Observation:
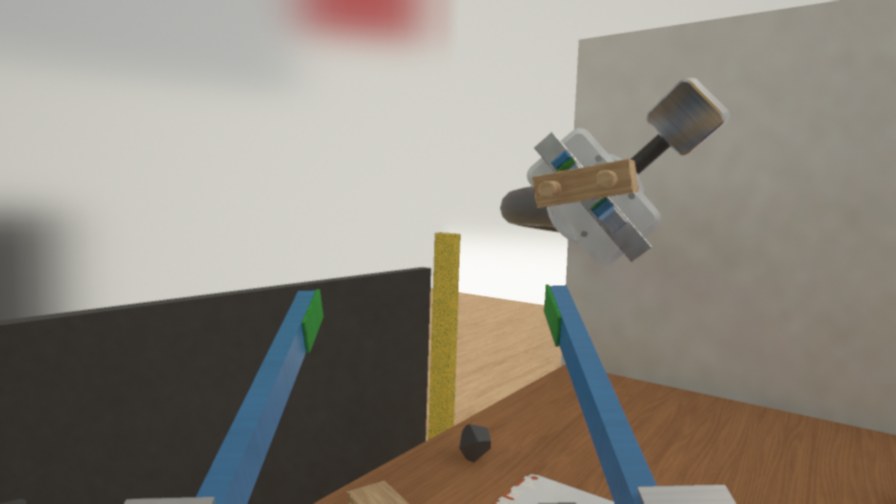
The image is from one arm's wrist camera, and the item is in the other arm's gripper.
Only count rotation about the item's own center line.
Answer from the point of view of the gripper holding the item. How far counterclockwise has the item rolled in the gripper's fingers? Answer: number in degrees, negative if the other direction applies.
31
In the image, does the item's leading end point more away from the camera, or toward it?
toward
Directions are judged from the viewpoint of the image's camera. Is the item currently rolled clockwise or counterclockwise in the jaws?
clockwise
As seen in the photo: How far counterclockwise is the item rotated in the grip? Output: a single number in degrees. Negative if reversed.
-31
